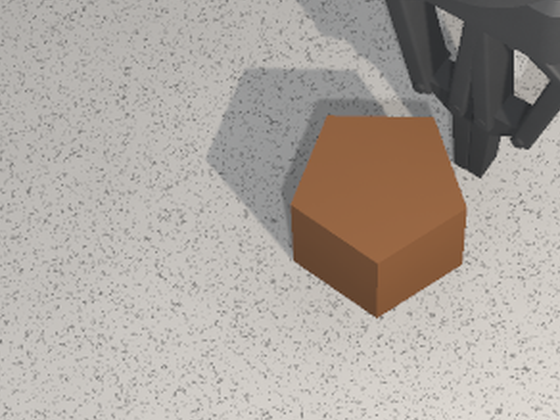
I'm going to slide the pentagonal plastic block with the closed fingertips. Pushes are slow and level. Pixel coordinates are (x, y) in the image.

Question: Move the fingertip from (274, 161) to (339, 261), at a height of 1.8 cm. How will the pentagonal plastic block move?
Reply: It slides, and turns counterclockwise by about 40° (seen from above).
